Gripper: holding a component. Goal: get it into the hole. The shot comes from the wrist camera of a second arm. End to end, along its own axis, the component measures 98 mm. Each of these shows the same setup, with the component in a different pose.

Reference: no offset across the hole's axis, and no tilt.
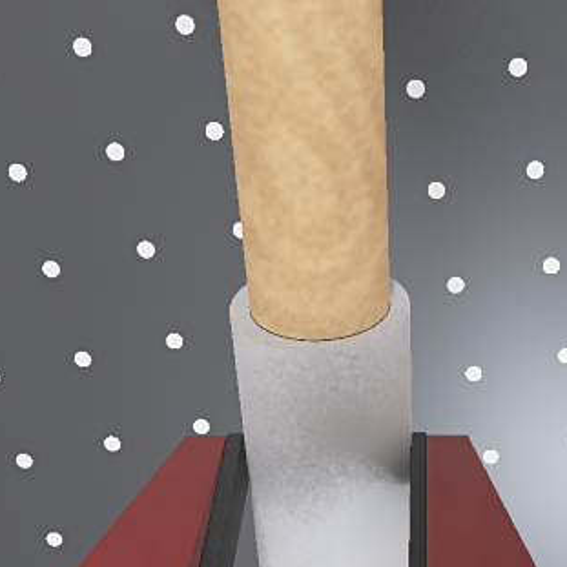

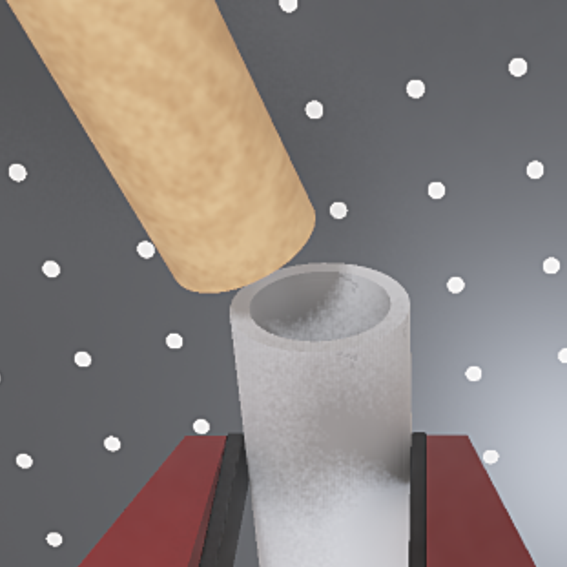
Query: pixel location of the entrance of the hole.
(320, 304)
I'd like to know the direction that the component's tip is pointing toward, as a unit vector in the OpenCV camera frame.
[0.31, 0.67, 0.68]

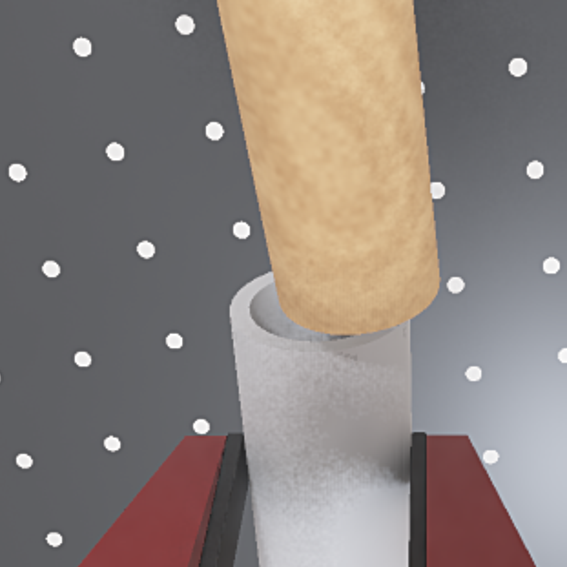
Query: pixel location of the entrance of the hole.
(320, 304)
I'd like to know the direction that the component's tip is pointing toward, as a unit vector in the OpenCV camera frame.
[0.08, 0.75, 0.65]

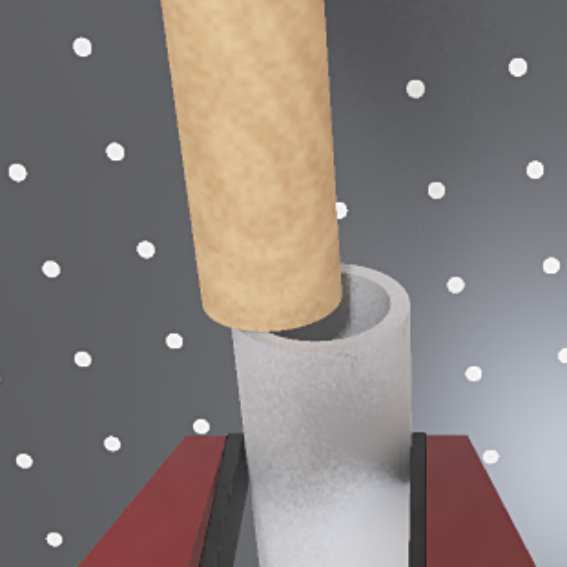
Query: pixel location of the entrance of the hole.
(320, 304)
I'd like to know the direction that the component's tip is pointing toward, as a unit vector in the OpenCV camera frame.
[0.01, 0.82, 0.57]

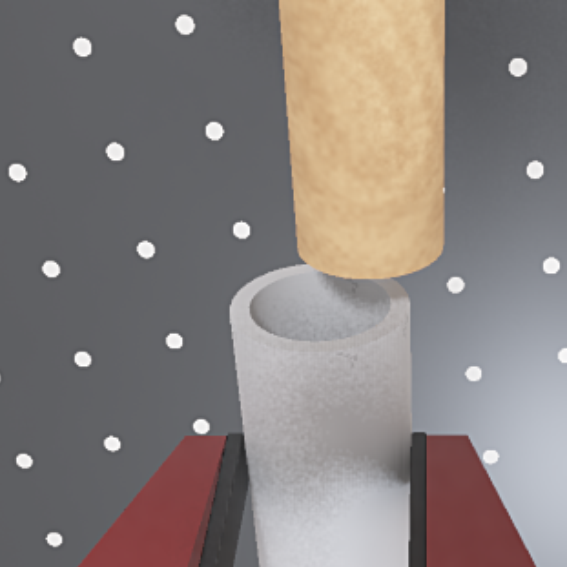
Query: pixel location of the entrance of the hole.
(320, 304)
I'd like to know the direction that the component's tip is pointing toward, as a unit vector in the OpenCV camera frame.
[0.00, 0.81, 0.59]

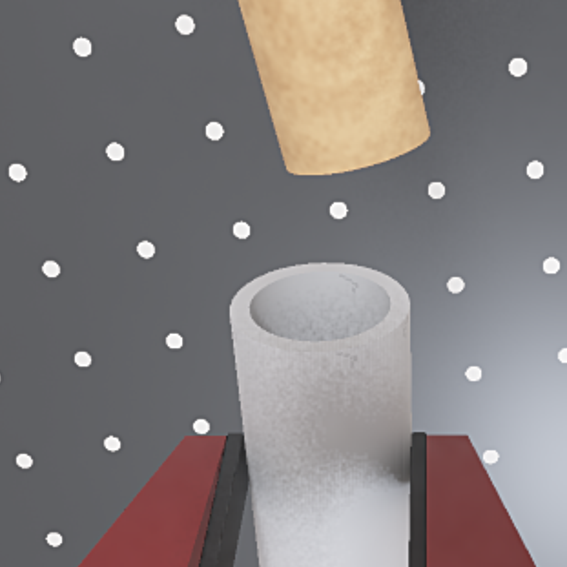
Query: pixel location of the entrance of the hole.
(320, 304)
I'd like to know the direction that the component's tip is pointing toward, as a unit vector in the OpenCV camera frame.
[0.22, 0.86, 0.47]

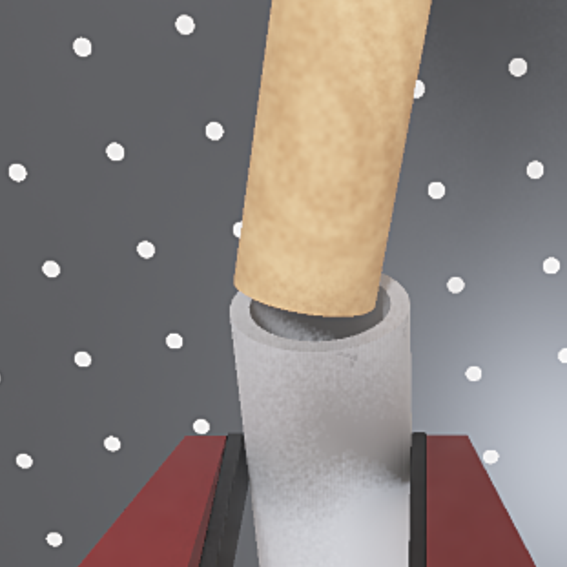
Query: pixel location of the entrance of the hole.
(320, 304)
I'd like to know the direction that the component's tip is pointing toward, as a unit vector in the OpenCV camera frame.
[-0.20, 0.91, 0.37]

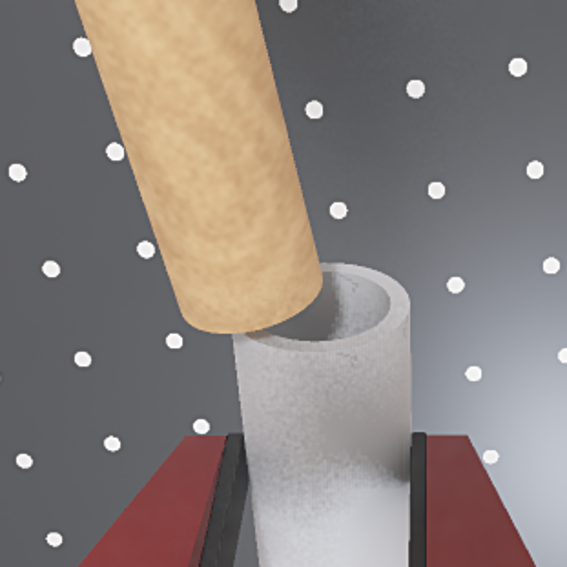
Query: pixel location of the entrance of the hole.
(320, 304)
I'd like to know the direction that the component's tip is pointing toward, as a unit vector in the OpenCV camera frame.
[0.15, 0.77, 0.63]
